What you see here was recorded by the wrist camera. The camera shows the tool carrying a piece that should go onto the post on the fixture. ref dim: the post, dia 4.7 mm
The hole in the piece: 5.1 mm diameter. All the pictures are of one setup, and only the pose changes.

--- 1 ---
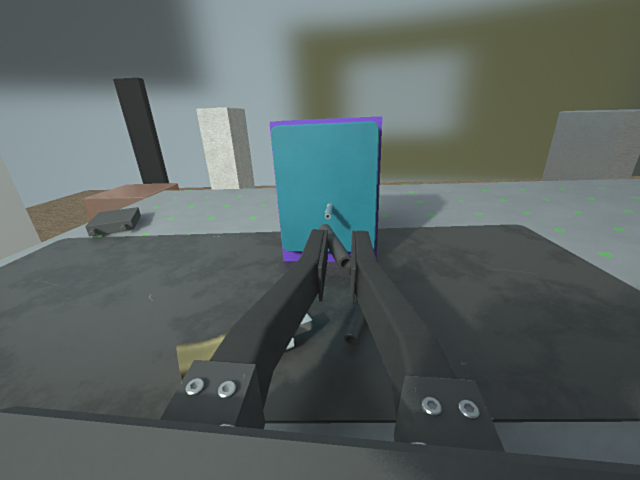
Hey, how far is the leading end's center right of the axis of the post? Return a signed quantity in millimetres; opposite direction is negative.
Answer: -0.2
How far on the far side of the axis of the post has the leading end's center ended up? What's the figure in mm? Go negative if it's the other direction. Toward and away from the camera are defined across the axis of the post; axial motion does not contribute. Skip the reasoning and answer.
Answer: 3.4

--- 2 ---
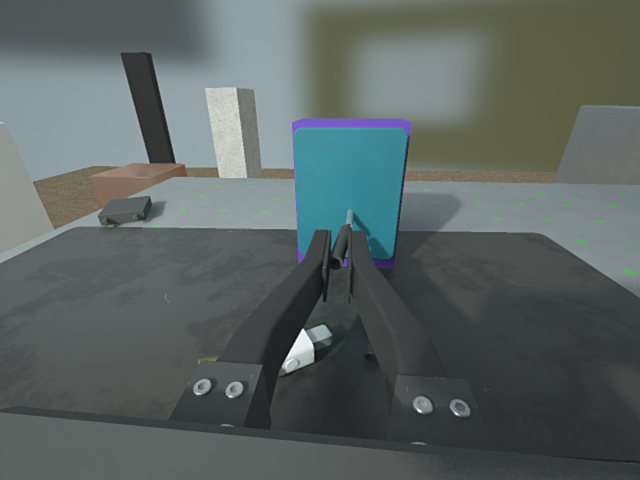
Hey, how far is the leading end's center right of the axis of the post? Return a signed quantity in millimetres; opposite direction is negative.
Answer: -1.8
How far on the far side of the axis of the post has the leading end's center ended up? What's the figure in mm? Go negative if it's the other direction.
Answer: -0.1

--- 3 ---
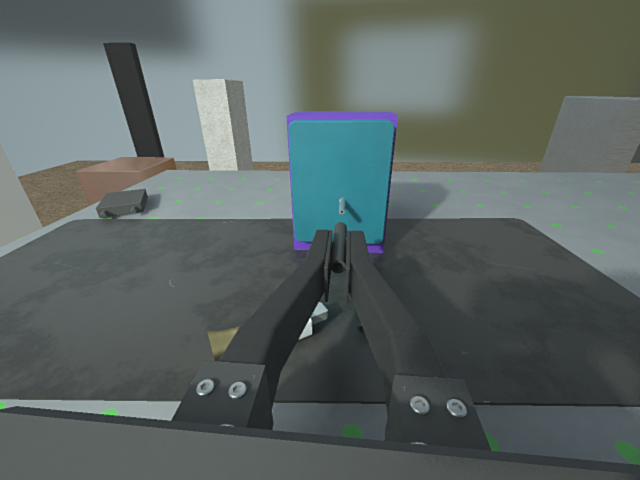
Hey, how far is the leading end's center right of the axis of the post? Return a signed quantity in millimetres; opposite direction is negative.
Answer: 0.0
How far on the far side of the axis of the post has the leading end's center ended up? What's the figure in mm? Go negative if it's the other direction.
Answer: 0.0

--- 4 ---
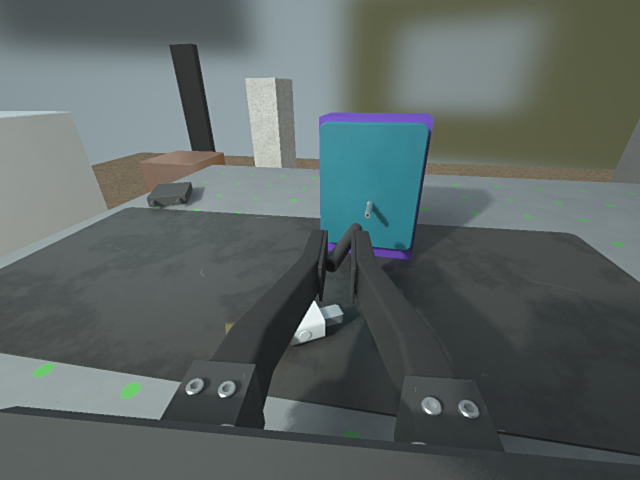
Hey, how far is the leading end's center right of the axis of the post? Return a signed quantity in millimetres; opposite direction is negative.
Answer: -4.5
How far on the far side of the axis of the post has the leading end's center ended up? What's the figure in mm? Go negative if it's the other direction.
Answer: -0.7

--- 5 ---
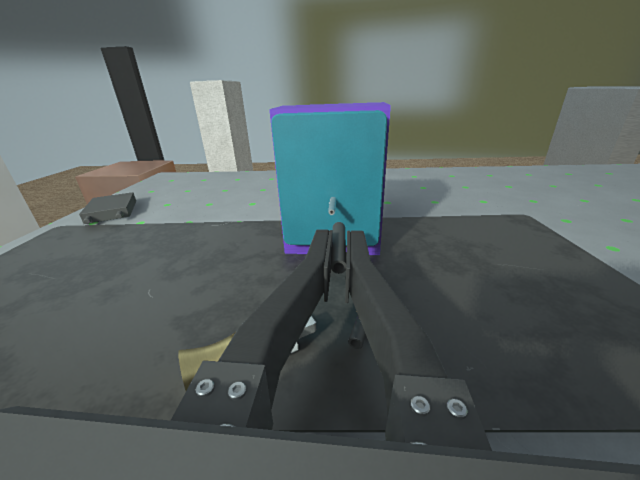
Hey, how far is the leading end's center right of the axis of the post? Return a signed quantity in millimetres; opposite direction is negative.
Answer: 5.7
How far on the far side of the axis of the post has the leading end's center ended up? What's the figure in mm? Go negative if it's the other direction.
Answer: 5.7

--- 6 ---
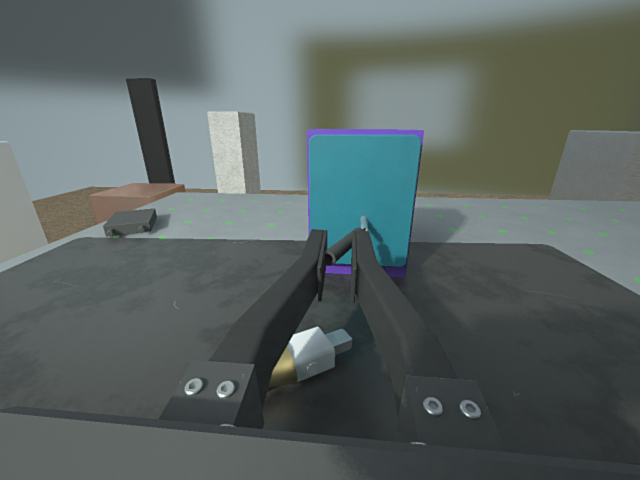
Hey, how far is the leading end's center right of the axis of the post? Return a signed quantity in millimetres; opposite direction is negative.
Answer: -3.7
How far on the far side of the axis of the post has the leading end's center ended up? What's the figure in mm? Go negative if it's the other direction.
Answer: -1.2

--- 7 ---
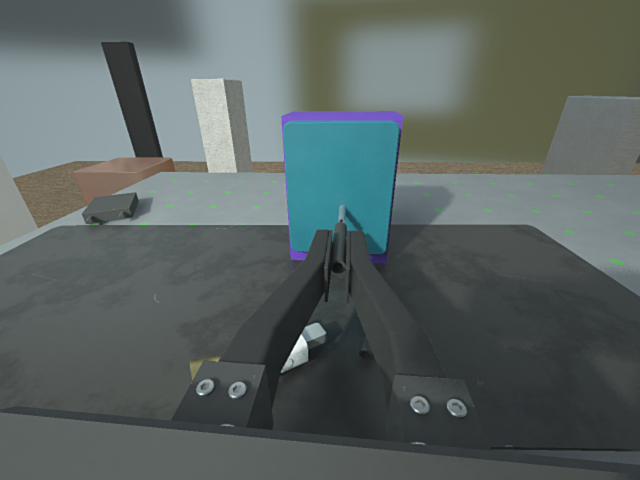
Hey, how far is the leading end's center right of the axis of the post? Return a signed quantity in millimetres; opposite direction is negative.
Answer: -0.4
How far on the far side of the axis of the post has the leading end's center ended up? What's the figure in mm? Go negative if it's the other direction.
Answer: 1.3

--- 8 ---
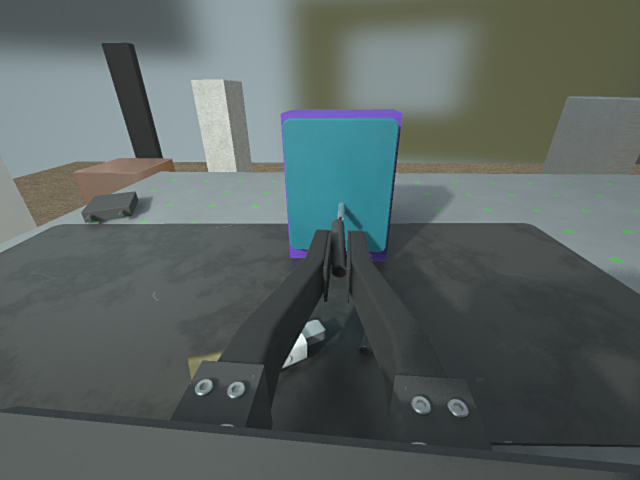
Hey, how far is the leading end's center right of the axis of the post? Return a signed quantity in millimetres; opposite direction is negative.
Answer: -1.7
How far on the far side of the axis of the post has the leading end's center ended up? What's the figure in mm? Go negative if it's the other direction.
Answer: 0.8
